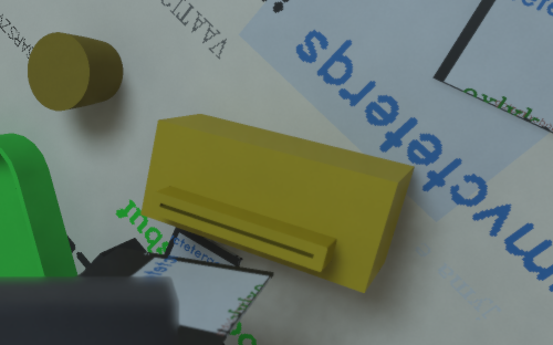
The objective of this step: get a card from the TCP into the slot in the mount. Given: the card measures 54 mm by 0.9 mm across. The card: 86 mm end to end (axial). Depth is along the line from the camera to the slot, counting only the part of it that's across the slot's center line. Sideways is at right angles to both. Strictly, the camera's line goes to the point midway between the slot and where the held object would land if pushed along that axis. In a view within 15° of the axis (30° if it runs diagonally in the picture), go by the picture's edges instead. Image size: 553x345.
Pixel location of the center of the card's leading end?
(191, 259)
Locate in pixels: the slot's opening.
(231, 229)
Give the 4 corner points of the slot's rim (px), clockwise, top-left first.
(162, 203), (310, 253), (309, 257), (161, 207)
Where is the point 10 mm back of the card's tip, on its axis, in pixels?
(178, 271)
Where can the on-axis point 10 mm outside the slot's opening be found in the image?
(220, 235)
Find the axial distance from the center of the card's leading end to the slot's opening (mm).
12
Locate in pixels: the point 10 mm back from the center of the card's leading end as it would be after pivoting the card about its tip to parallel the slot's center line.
(177, 268)
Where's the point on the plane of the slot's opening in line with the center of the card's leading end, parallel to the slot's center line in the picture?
(206, 251)
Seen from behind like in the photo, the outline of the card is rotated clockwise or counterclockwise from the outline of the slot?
counterclockwise
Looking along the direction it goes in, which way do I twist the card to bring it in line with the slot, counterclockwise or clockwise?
Twist it 11° clockwise.
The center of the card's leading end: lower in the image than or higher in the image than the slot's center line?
lower
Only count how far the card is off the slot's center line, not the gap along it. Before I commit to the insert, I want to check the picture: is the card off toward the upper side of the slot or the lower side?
It's off toward the lower side in the picture.
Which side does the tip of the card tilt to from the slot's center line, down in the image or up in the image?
up
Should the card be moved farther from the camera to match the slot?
No
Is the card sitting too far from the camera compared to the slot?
Yes
